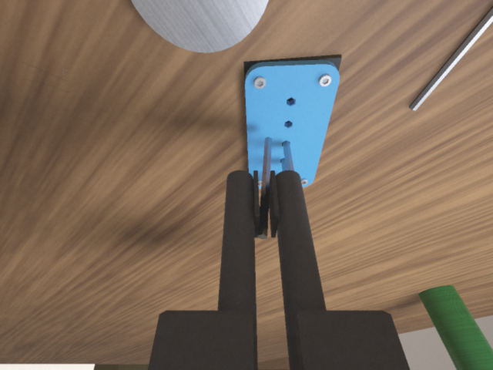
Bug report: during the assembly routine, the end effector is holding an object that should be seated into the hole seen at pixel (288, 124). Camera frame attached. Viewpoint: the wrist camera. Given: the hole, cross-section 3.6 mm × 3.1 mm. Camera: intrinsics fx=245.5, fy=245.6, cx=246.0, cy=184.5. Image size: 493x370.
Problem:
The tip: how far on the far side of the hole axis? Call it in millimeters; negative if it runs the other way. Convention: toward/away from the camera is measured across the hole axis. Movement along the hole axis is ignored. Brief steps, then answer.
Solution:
Tip at (268, 139), hole at (288, 124)
Gap along the axis ≈ 7.2 mm
Pushed straight in, it lands at (267, 128)
Its miss has a component of 0.6 px farther from the camera
Scale that way ≈ 1.91 px/mm
Offset = 0.6 / 1.91 = 0.3 mm
Answer: 0.3

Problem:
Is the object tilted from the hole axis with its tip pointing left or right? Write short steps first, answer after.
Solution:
Tip at (268, 139)
30 mm back along its center line: (264, 196)
If it were straight, that would be at (273, 197)
The difference has a component of 8.3 px left
At about 3.0 px/mm, that's 8.3 / 3.0 = 2.8 mm
Its tail end leans asin(2.8 / 30) = 5° that way, so its tip points right
Answer: right

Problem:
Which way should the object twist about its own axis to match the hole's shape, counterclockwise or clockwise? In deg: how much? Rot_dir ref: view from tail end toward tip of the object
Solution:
Can't tell exactly from this view: somewhere between 26 degrees clockwise and 11 degrees counterclockwise. I'd look again from closer, or from another side.

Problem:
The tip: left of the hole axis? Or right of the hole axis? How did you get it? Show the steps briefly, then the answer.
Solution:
Tip at (268, 139), hole at (288, 124)
Gap along the axis ≈ 7.2 mm
Pushed straight in, it lands at (267, 128)
Its miss has a component of 21.2 px left
Scale that way ≈ 2.36 px/mm
Offset = 21.2 / 2.36 = 9.0 mm
Answer: left
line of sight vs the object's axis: 38 degrees
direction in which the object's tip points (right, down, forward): [0.10, -0.75, 0.66]
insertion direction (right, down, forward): [0.00, -0.76, 0.65]
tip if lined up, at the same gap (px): (290, 135)
